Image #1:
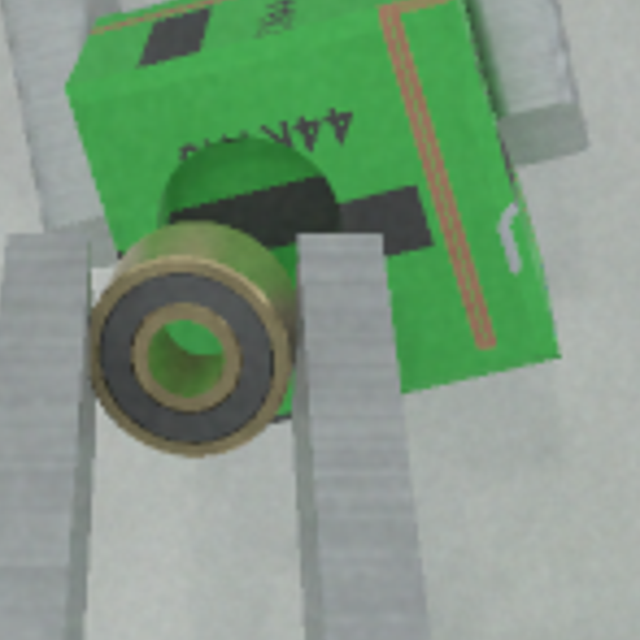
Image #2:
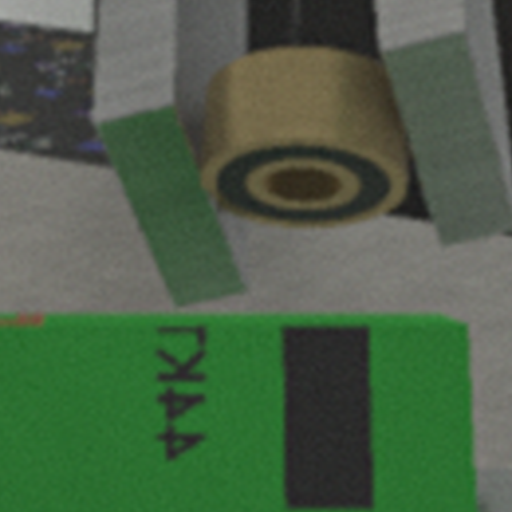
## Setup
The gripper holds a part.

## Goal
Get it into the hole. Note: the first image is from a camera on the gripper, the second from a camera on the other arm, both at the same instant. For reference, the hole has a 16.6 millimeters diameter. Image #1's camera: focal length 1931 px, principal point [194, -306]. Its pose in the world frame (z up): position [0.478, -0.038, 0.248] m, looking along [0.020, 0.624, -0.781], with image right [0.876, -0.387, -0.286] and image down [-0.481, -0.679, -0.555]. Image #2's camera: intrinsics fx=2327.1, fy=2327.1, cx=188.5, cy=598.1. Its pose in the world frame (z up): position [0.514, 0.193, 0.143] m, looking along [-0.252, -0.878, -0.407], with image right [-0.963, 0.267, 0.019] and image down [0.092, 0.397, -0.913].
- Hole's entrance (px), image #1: [249, 225]
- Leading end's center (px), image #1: [202, 318]
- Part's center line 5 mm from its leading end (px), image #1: [191, 344]
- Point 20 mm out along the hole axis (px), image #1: [232, 329]
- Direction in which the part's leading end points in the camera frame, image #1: [0.17, -0.08, 0.98]
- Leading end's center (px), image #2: [303, 184]
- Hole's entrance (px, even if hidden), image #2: [274, 402]
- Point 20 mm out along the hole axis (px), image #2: [270, 169]
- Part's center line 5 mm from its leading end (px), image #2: [305, 126]
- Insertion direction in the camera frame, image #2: [0.00, 0.94, -0.34]
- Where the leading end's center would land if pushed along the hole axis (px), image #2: [307, 398]
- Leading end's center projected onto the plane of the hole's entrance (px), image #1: [220, 224]
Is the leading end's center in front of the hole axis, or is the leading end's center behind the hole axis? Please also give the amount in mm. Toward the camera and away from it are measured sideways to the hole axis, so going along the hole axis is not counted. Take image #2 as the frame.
In front, 0.5 mm
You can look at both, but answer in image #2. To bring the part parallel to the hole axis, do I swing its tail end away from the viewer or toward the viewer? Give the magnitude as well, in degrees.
Away, 4.2 deg
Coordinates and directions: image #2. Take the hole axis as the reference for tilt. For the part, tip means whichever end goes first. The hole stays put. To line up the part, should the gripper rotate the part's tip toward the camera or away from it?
Rotate the tip 4.2° toward the camera.
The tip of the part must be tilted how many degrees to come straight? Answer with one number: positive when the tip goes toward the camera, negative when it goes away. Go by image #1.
+2.7°
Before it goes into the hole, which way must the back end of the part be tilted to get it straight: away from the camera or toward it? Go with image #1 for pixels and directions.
The back end must be tilted 2.7° away from the camera.
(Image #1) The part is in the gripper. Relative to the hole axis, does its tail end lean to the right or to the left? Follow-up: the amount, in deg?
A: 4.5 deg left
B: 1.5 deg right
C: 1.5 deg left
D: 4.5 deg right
A
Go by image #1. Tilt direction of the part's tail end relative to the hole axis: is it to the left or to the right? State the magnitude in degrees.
Left, 4.5 deg
